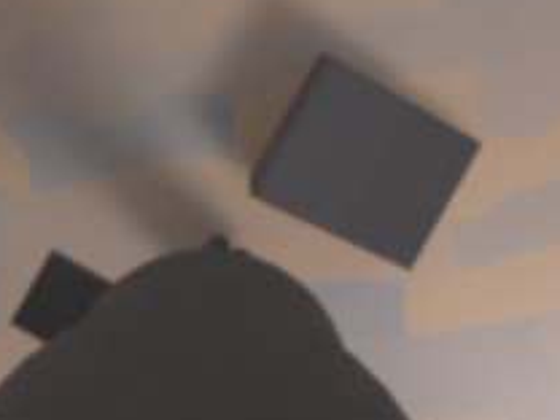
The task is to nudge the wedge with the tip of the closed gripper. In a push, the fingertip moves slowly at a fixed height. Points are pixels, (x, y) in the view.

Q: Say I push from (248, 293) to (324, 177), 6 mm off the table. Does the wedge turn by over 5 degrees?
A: No.
